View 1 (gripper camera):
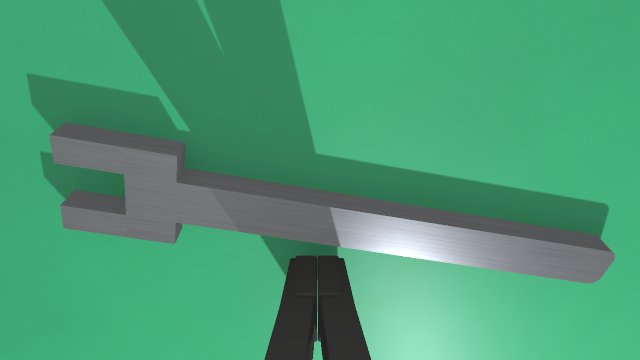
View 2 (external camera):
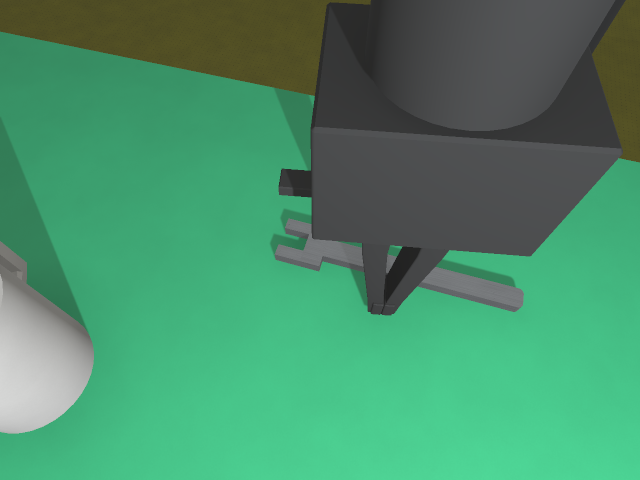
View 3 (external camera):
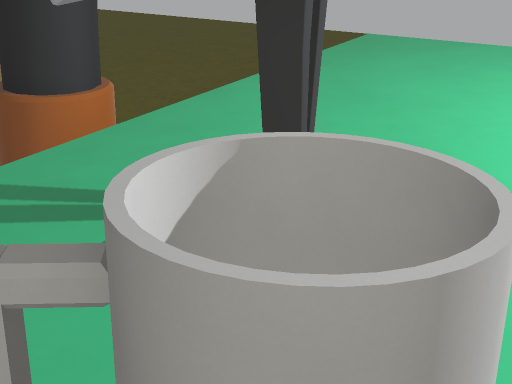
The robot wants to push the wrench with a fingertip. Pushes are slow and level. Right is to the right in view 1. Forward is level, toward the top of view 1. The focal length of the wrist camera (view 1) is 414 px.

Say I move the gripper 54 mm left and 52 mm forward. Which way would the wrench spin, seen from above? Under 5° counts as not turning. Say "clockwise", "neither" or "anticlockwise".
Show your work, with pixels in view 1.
The push goes from (317, 279) to (109, 135).
In view 1, it goes mostly left.
The center of mass is at (327, 218).
The push's line passes below the center of mass.
Pushing left, below the center of mass, turns it clockwise.
Answer: clockwise

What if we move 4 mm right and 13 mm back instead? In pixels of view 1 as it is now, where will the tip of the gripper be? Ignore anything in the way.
(328, 305)
